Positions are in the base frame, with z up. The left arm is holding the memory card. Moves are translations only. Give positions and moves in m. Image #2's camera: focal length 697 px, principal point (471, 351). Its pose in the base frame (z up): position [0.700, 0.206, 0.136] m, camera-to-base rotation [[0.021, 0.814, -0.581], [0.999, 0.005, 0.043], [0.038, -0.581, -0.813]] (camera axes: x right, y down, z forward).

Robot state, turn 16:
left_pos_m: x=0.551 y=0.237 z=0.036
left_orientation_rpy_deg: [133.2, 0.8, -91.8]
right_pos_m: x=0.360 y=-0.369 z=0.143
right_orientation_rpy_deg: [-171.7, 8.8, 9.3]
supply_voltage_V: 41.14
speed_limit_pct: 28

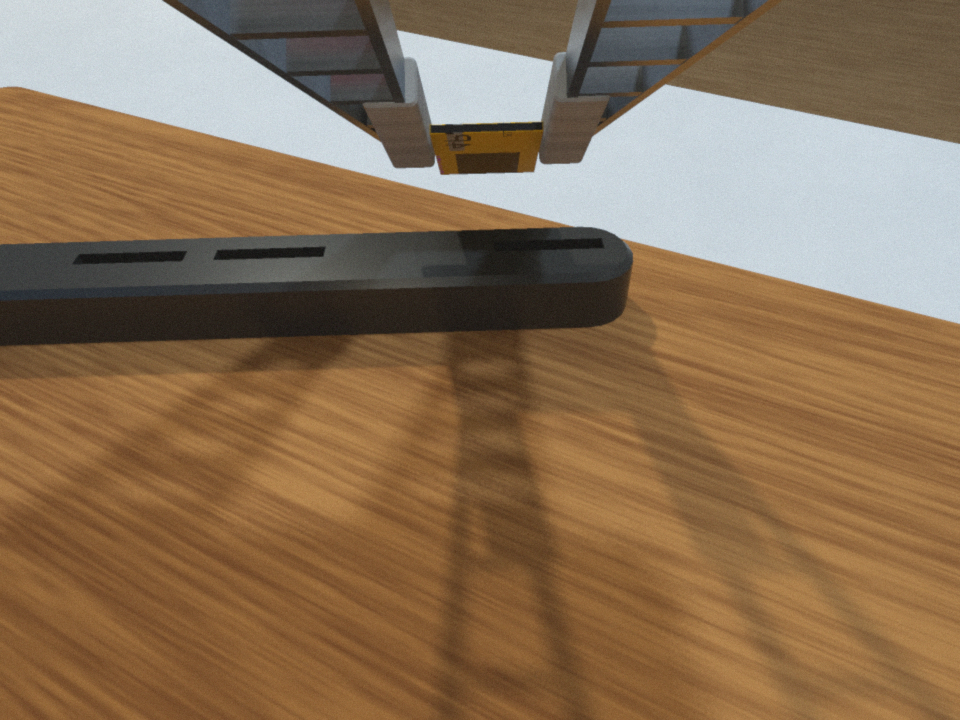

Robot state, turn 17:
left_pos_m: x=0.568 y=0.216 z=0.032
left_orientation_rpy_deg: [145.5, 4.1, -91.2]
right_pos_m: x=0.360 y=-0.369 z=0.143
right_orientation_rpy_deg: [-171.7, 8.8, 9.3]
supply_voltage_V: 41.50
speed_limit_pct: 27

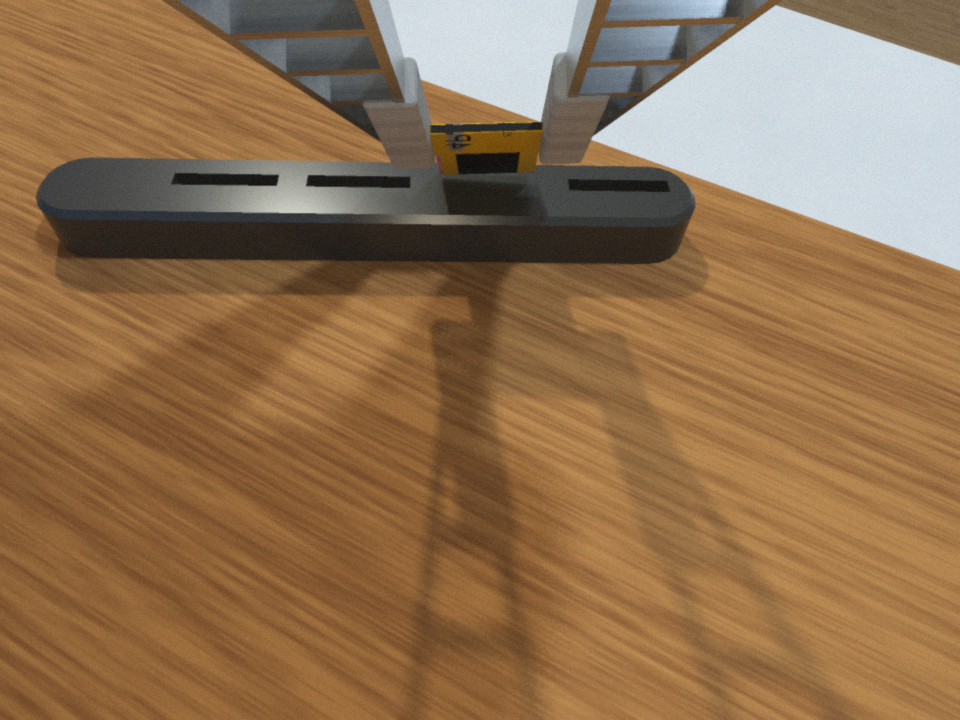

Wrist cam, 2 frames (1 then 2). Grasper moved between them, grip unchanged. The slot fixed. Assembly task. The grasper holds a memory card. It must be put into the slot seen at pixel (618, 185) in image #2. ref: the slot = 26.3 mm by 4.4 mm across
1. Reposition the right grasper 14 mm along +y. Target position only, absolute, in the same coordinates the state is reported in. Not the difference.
x=0.360 y=-0.355 z=0.143

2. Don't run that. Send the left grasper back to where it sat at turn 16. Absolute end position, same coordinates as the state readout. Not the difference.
x=0.551 y=0.237 z=0.036

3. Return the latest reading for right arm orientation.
[-171.7, 8.8, 9.3]

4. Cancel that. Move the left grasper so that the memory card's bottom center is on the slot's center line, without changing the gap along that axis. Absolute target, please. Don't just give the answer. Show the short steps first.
Now at x=0.568 y=0.216 z=0.032
Move by x=0.002 y=0.034 z=0.000
x: 0.568 + 0.002 = 0.570
y: 0.216 + 0.034 = 0.250
z: 0.032 + 0.000 = 0.032
So: x=0.570 y=0.250 z=0.032
